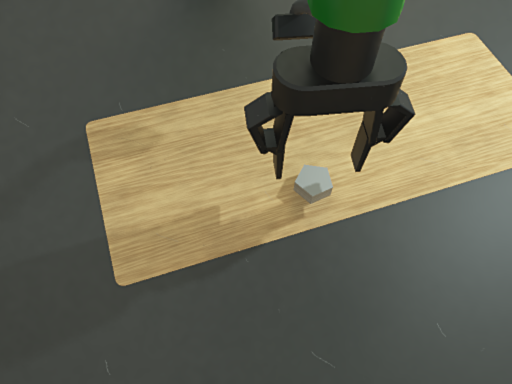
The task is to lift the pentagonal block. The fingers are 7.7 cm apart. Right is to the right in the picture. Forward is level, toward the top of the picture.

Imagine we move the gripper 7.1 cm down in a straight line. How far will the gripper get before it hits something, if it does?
About 4.9 cm
